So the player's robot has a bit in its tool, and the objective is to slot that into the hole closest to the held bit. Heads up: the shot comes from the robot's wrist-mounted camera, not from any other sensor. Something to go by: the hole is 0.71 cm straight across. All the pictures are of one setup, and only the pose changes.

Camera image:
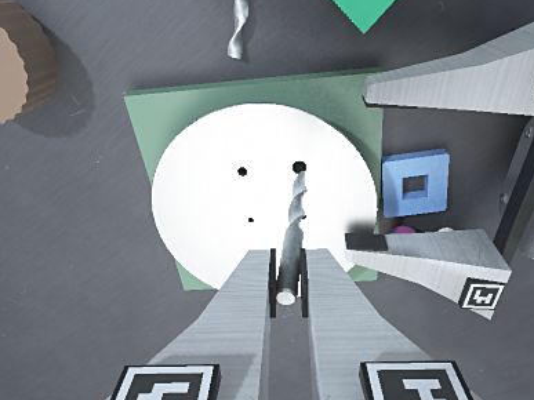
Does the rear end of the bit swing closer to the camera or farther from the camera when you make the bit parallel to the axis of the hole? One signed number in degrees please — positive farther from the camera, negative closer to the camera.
-5

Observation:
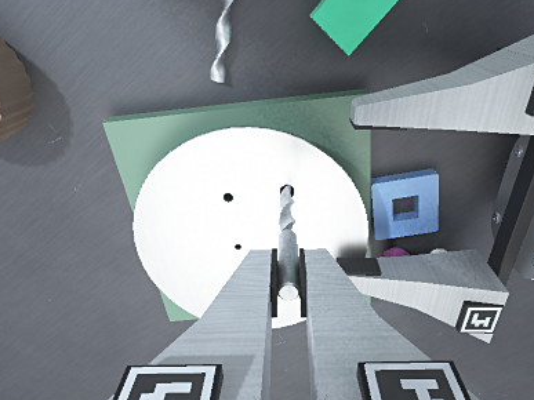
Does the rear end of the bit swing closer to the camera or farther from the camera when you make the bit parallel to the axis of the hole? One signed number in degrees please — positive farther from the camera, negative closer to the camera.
0
